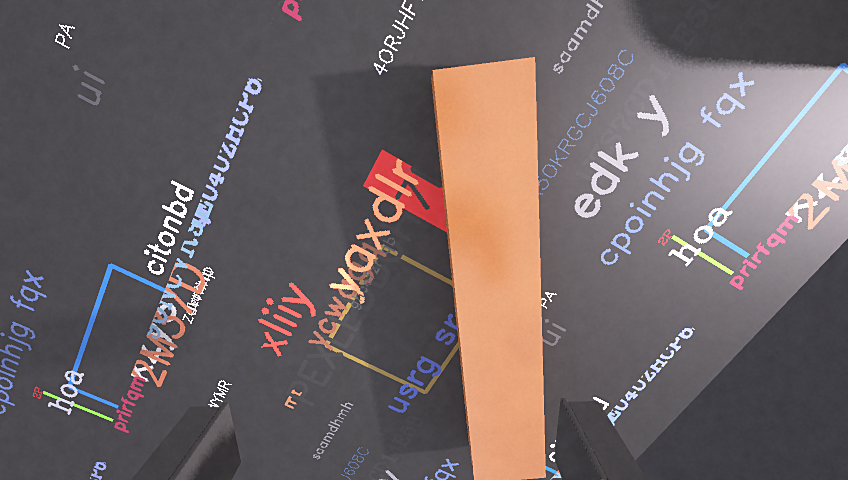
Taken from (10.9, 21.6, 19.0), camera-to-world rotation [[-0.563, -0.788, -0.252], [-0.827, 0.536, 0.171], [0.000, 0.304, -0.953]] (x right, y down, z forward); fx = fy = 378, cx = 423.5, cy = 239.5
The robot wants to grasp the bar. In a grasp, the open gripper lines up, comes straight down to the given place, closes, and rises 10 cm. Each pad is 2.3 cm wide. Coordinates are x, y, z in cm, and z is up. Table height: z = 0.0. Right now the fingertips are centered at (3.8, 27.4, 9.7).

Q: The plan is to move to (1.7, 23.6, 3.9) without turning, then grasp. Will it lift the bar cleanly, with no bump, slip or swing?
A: No.

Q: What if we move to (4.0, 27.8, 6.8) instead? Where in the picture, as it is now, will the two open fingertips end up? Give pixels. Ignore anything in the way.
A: (259, 374) and (519, 371)

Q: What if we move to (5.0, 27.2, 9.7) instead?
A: (213, 403) and (544, 398)

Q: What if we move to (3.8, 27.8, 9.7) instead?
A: (227, 437) and (546, 433)

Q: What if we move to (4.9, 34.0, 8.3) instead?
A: (97, 464) and (368, 461)

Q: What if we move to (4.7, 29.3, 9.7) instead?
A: (172, 441) and (490, 437)

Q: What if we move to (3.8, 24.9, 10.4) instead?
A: (289, 413) and (645, 408)

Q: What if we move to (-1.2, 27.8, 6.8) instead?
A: (343, 461) and (581, 458)

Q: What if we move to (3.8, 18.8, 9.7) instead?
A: (473, 289) and (842, 283)
